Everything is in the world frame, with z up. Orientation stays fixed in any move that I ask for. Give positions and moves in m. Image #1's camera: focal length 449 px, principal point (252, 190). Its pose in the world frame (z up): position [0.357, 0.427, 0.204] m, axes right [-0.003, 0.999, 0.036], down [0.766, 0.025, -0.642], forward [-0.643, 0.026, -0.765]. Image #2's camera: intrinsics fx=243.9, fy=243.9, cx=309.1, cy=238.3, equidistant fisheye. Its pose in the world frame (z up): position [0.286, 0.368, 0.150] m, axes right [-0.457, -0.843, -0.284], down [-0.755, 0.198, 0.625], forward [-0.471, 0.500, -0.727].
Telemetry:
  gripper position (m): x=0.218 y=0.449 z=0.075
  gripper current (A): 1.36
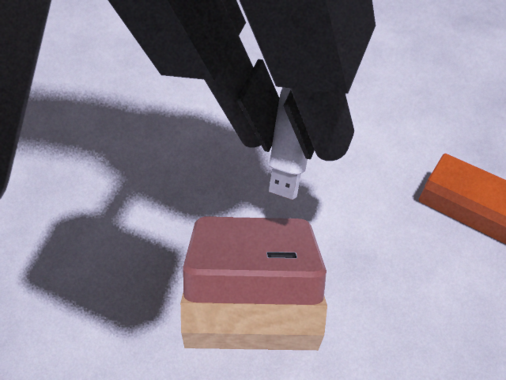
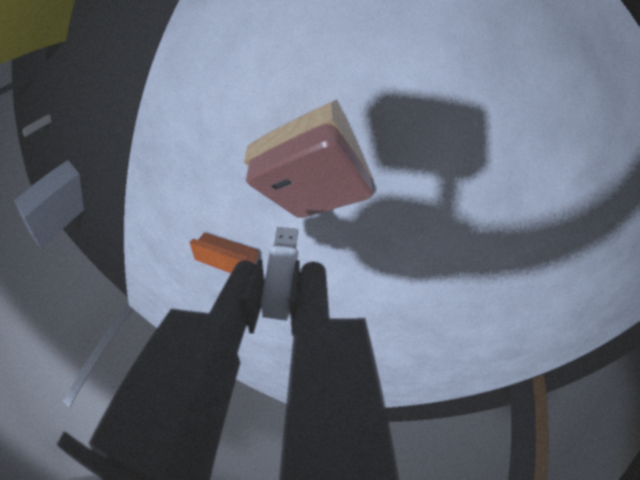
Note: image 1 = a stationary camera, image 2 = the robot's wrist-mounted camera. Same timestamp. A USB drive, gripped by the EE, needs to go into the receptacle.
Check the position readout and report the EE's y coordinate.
0.449 m

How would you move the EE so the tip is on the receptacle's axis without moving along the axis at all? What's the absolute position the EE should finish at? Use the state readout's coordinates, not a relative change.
x=0.225 y=0.449 z=0.079
